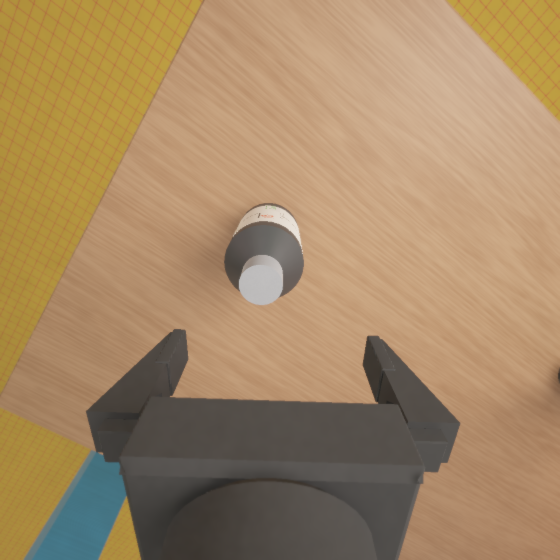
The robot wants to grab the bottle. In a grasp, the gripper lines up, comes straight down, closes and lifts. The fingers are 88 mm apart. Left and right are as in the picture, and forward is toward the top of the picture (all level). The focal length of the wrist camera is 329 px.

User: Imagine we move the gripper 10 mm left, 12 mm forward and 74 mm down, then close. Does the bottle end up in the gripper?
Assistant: Yes.

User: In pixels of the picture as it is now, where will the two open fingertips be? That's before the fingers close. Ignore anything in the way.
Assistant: [200, 269] and [327, 273]

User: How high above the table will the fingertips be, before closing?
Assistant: 109 mm
